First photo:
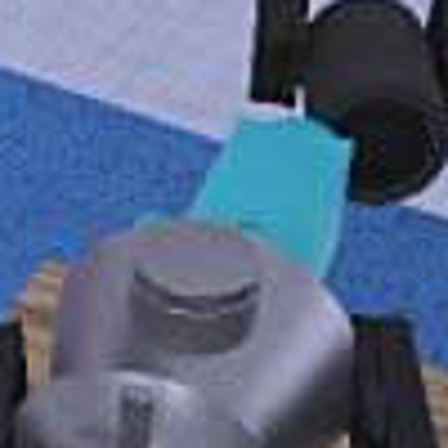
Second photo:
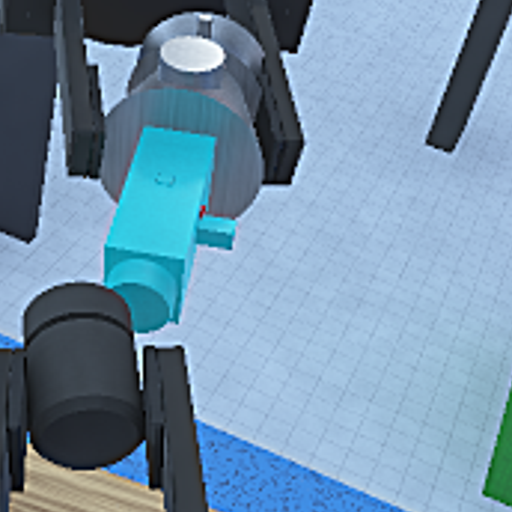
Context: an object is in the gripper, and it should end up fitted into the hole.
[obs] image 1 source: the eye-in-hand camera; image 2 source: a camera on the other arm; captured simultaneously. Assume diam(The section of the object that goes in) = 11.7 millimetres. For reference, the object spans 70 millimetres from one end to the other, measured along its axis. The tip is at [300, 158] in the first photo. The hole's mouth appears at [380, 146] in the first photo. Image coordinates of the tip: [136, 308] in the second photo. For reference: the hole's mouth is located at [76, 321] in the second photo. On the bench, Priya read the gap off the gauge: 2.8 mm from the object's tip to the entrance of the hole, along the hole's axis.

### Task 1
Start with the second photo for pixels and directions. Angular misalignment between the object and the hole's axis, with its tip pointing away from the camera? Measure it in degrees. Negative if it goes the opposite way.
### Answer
-3
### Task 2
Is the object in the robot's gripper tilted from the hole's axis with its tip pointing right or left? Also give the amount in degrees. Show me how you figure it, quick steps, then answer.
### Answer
Tip at [136, 308]
50 mm back along its center line: [186, 131]
If it were straight, that would be at [107, 122]
The difference has a component of 77.8 px right
At about 5.21 px/mm, that's 77.8 / 5.21 = 14.9 mm
Its tail end leans asin(14.9 / 50) = 17° that way, so its tip points left
So: Left, 17°
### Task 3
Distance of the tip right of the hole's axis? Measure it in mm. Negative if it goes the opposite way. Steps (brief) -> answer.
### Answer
Tip at [136, 308], hole at [76, 321]
Gap along the axis ≈ 2.8 mm
Pushed straight in, it lands at [138, 321]
Its miss has a component of 60.6 px right
Scale that way ≈ 6.3 px/mm
Offset = 60.6 / 6.3 = 9.6 mm
So: 9.6
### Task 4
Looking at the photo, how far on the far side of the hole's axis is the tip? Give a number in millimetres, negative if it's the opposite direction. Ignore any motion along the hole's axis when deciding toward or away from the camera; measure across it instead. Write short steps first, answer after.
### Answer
The second photo: tip at [136, 308], hole at [76, 321]
The first photo: tip at [300, 158], hole at [380, 146]
Let g be the gap along the axis, d the offset away from the second photo's camera, and s the offset to the right in the second photo
s ≈ 9.6 mm
In the second photo it looks 1.0 mm out along the axis: 0.72 g - 0.69 d + 0.03 s = 1.0
In the first photo it looks -0.4 mm out along the axis: 0.54 g + 0.77 d - 0.35 s = -0.4
Solving: g = 2.8 mm, d = 1.9 mm
So: 1.9
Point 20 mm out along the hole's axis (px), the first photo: [399, 243]
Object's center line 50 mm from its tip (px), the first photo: [175, 425]
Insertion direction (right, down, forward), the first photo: [-0.07, -0.66, 0.75]
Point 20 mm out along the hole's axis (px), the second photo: [68, 236]
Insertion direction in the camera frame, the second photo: [0.13, 0.75, -0.64]
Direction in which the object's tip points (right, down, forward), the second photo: [-0.18, 0.73, -0.66]
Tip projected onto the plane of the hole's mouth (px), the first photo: [299, 145]
